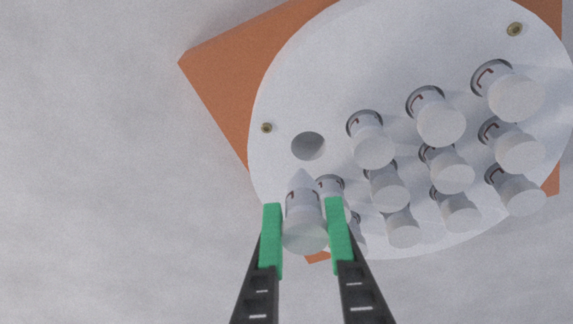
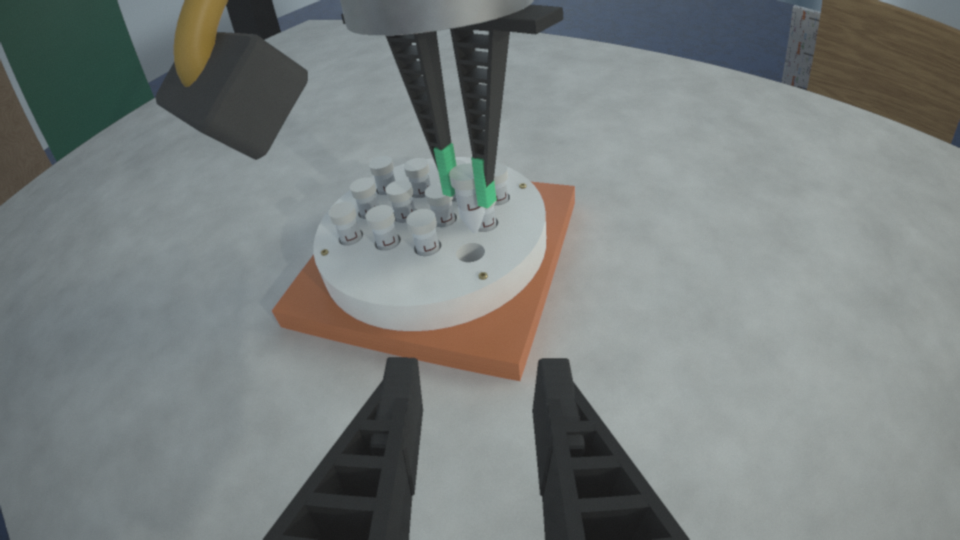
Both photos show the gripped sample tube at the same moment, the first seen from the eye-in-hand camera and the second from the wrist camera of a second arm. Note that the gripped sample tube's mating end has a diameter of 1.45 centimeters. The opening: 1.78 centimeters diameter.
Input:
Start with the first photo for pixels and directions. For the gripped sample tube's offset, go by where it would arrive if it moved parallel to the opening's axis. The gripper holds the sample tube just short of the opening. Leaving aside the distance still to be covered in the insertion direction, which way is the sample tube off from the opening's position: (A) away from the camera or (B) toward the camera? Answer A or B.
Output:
A

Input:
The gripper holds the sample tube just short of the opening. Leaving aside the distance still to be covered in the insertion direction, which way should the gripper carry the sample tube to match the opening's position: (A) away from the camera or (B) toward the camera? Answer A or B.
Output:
B

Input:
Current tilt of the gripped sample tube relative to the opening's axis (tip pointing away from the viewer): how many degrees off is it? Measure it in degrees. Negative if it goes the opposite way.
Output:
0

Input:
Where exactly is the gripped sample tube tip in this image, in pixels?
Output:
(301, 171)

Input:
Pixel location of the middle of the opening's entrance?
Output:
(308, 146)

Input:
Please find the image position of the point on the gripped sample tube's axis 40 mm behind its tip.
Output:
(305, 237)

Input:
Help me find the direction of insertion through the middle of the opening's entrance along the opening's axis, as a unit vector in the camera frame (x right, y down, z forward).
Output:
[0.00, -0.59, 0.81]

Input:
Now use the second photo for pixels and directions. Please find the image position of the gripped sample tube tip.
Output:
(474, 231)

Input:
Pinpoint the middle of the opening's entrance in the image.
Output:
(470, 252)

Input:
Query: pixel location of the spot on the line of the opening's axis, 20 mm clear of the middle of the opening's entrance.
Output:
(466, 226)

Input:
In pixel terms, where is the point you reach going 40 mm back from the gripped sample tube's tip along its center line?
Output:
(465, 173)

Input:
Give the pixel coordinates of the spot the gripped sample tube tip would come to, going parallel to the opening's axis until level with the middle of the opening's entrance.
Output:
(478, 252)

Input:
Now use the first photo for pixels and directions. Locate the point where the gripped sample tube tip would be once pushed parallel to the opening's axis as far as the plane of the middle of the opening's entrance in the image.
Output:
(300, 150)
